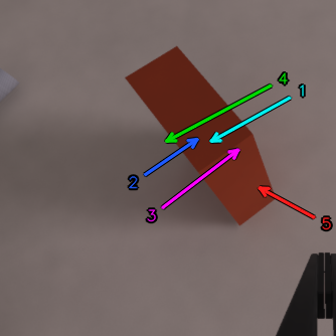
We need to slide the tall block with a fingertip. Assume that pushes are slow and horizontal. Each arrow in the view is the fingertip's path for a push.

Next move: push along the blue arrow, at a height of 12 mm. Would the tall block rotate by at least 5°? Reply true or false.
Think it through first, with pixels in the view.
The push goes from (145, 174) to (197, 139).
In the view, it goes mostly right.
The center of mass is at (212, 147). Projected to the push's height, it's at (225, 170).
The push's line passes above the center of mass.
Pushing right, above the center of mass, turns it clockwise.
Answer: true
